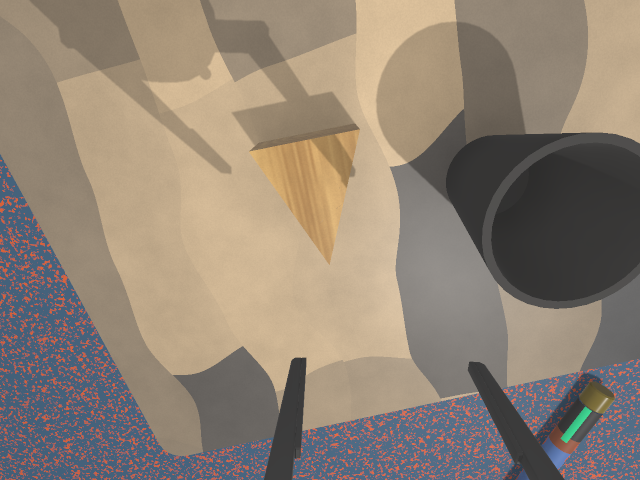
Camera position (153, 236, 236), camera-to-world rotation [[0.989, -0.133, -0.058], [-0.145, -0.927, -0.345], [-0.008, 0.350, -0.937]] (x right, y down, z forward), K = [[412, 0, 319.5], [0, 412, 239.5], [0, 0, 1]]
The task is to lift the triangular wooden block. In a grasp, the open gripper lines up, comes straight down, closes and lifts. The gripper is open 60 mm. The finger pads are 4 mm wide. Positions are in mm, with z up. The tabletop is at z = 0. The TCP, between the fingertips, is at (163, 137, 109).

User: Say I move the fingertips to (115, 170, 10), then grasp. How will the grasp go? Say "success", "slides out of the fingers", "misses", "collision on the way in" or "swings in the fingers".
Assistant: collision on the way in
